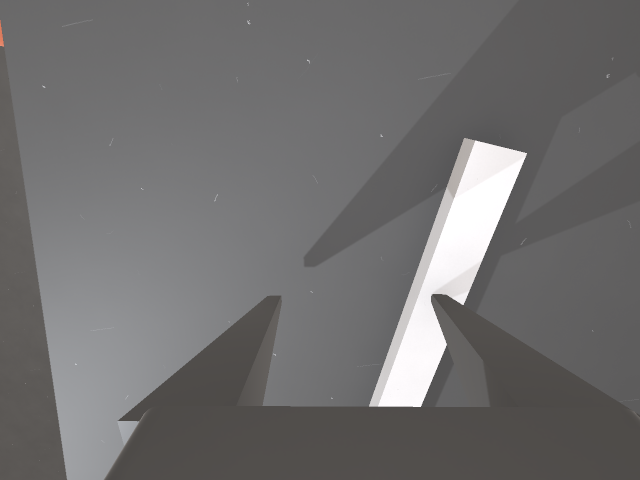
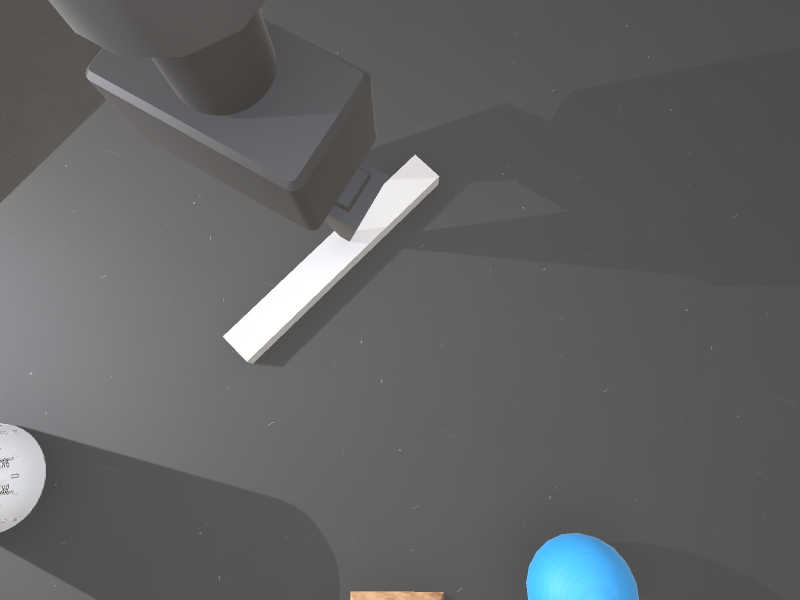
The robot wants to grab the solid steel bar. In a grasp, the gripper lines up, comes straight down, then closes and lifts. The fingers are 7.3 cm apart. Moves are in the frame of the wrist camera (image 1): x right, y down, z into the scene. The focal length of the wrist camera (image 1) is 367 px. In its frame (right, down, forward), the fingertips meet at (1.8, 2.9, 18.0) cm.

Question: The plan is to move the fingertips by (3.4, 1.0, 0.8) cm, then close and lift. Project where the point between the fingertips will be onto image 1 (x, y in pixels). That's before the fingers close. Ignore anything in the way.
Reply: (420, 315)

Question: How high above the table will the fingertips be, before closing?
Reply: 0.9 cm

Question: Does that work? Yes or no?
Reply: Yes

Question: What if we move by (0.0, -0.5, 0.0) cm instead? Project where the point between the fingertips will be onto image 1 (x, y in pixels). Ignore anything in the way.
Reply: (355, 288)

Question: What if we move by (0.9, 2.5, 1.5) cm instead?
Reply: (369, 340)

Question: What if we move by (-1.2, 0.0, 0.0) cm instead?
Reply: (330, 298)
